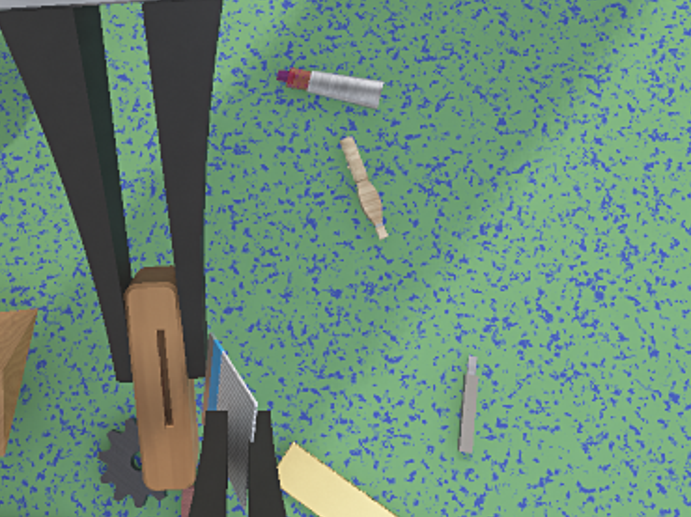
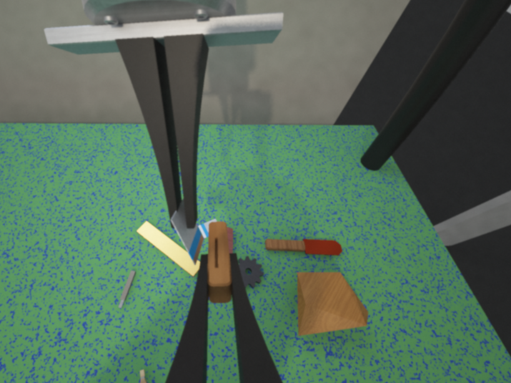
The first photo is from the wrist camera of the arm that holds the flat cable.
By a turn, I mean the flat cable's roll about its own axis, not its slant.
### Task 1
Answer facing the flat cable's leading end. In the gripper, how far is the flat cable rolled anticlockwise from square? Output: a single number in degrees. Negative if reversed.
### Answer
+5
